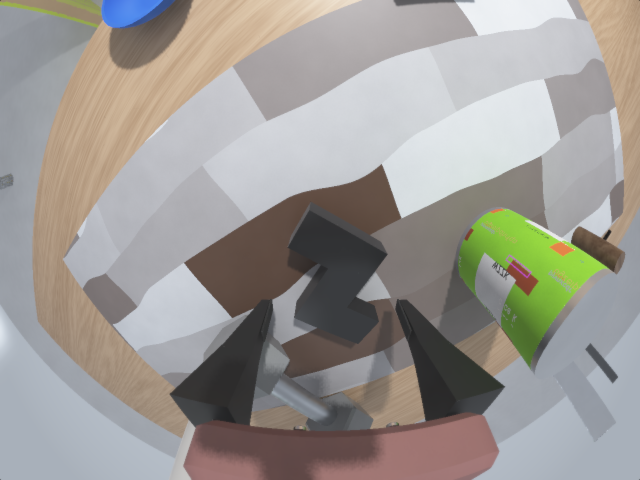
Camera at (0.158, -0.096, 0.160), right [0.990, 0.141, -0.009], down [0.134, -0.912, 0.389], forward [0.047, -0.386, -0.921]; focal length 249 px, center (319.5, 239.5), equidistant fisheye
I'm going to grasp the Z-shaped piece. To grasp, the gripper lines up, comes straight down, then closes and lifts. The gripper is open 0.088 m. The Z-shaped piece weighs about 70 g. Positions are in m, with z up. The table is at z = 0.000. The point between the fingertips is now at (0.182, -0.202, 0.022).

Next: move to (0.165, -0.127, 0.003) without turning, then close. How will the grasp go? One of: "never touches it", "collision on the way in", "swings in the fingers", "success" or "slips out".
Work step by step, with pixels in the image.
Open fingertips: (259, 190) and (393, 191)
Their height above the table: 0.003 m
Way in: clear.
Between the pads: nothing. They close 0.004 m to the side of it.
Answer: never touches it
